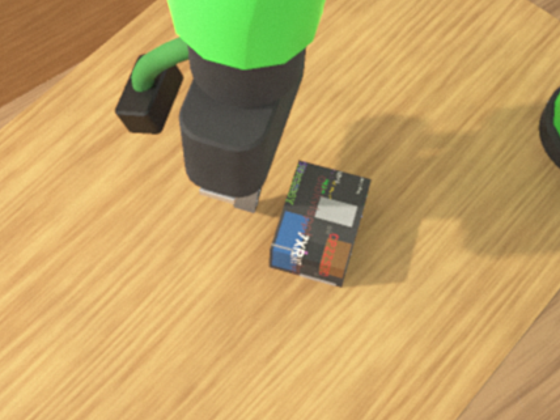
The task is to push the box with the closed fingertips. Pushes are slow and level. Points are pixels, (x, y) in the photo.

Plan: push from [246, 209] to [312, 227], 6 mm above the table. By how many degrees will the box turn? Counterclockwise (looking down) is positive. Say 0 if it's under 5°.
0
